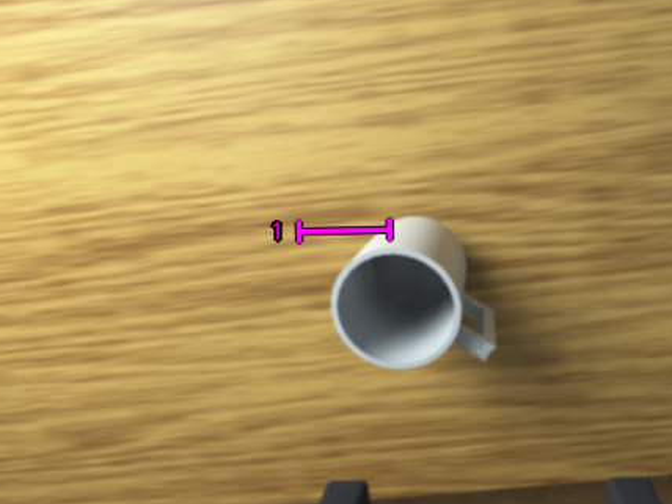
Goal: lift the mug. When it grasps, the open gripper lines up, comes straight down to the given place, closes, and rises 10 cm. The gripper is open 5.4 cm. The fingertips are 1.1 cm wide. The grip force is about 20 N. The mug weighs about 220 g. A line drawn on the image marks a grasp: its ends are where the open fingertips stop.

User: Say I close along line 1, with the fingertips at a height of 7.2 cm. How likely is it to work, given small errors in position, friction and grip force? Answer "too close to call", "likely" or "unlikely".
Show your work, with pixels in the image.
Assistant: Open fingertips: (299, 231) and (389, 229)
Way in: a finger hits the mug at (397, 250).
Answer: unlikely
